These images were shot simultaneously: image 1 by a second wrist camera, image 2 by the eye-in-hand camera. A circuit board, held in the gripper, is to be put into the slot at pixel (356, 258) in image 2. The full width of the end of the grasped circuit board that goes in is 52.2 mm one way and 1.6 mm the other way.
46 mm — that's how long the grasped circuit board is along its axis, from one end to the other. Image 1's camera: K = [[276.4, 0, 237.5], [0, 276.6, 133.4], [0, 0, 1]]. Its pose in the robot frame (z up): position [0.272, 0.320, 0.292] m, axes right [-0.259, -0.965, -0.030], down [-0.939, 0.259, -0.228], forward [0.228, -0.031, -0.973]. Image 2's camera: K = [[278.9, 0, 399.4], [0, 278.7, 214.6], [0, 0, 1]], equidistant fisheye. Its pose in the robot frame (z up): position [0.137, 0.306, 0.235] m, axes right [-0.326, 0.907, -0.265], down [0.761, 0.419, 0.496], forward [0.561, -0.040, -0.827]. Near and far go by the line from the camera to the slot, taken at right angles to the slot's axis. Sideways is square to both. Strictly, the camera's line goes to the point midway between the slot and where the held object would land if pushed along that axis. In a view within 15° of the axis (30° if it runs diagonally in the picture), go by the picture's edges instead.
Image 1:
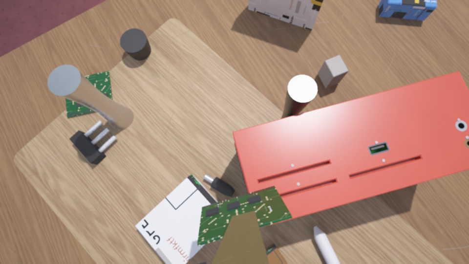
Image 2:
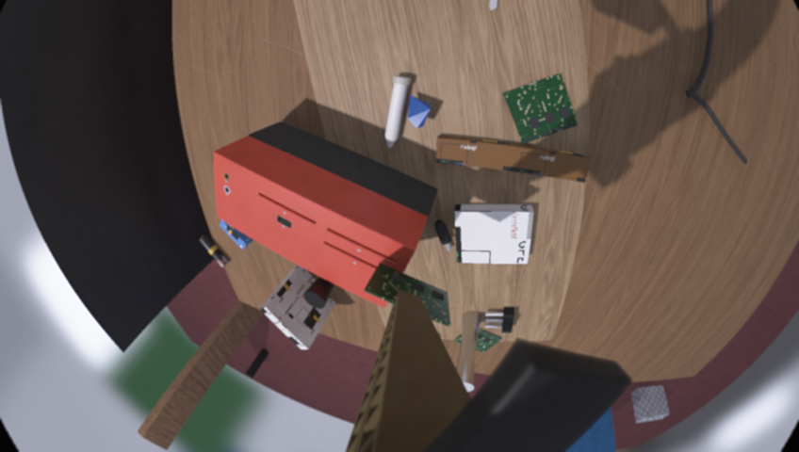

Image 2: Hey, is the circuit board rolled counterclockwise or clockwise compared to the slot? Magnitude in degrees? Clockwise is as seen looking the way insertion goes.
1° counterclockwise
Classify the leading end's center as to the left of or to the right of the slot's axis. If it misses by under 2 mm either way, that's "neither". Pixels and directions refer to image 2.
Right
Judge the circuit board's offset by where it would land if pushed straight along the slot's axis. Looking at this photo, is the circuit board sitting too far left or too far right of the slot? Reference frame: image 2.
It's sitting too far right.
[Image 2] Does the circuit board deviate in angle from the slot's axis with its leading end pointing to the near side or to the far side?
Far side
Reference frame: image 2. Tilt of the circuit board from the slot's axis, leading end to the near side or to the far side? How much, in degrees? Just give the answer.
23° to the far side
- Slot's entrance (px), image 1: (294, 171)
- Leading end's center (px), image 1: (238, 197)
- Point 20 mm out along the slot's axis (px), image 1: (299, 168)
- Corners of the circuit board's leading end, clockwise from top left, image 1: (202, 206), (273, 185), (273, 187), (203, 208)
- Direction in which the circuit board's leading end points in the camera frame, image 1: [-0.07, -0.16, 0.98]
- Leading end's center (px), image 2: (413, 278)
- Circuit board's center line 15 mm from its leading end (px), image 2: (411, 286)
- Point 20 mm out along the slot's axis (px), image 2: (345, 276)
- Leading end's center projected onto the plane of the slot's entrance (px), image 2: (413, 277)
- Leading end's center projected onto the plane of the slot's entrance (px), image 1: (238, 197)
